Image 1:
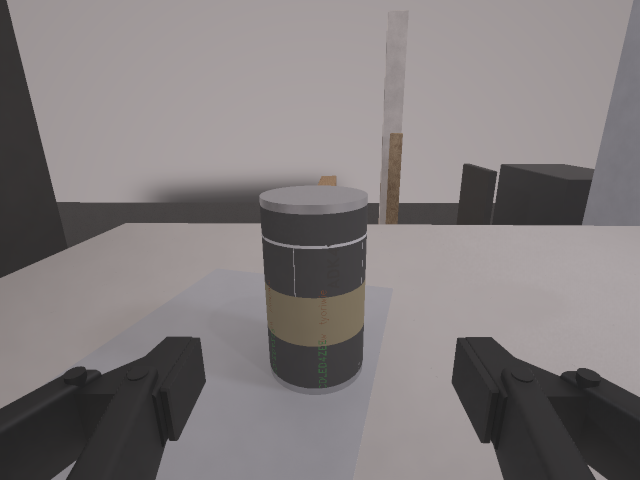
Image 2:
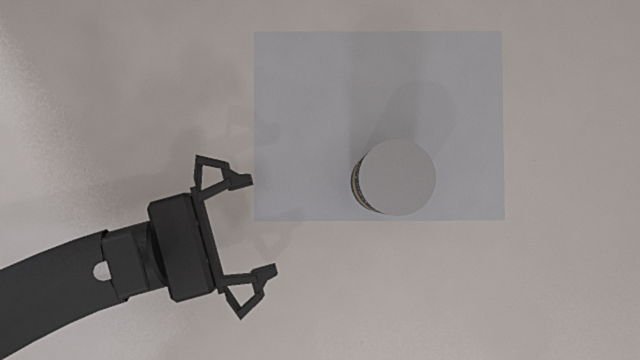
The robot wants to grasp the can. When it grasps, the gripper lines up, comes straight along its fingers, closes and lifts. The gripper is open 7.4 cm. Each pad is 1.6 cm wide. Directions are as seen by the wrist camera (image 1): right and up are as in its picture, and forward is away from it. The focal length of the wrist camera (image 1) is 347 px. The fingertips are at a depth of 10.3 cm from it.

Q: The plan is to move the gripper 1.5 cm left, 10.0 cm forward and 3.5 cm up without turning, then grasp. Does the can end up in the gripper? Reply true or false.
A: false

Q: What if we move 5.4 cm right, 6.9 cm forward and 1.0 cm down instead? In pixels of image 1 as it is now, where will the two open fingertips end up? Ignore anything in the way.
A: (359, 330) and (509, 331)

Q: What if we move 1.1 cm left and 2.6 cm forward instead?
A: (197, 335) and (396, 336)
